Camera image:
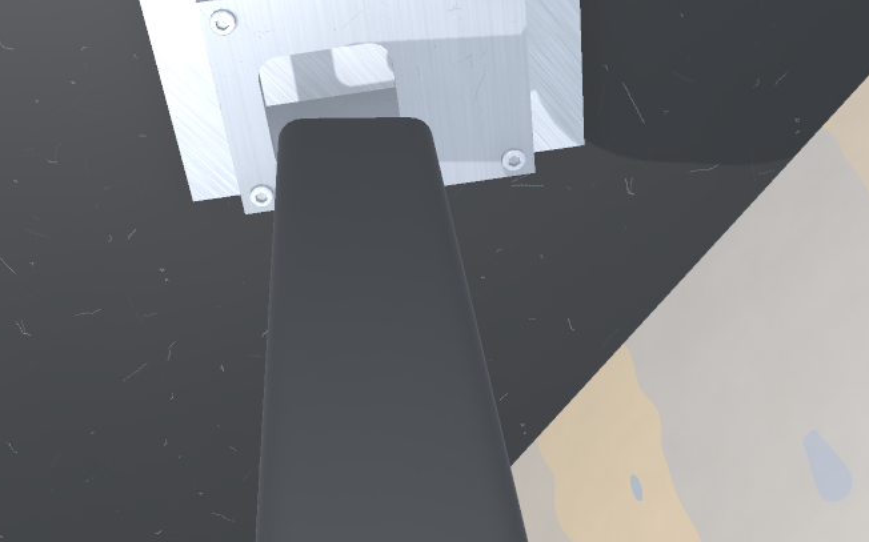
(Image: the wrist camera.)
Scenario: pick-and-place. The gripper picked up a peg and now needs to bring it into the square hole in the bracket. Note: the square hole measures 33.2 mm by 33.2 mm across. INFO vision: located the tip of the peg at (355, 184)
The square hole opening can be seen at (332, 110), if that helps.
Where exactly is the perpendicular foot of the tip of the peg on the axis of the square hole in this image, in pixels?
(336, 190)
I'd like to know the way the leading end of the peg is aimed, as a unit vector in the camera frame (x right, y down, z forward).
[-0.04, -0.49, 0.87]
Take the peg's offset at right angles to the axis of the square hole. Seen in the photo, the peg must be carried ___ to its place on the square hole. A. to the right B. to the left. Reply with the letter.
B
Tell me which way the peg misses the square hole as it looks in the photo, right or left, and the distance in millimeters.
Right, 4.2 millimeters
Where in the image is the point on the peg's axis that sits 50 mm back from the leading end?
(367, 337)
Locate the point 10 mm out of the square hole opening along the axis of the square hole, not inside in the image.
(333, 129)
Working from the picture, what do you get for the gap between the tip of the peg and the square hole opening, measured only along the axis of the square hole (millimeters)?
38.2 mm
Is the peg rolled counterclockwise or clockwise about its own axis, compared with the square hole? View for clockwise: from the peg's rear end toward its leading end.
Clockwise
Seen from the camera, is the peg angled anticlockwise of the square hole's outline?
No
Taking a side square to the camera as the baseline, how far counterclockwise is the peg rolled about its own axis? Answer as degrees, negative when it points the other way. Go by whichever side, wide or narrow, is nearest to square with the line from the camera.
-4.5
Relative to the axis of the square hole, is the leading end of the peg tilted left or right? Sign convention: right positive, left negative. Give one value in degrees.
0.0
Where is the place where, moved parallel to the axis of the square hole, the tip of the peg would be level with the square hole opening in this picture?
(348, 105)
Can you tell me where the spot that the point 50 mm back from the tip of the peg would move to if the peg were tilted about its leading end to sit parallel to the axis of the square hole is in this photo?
(367, 337)
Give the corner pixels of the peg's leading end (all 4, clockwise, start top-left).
(277, 118), (433, 116), (426, 245), (281, 247)
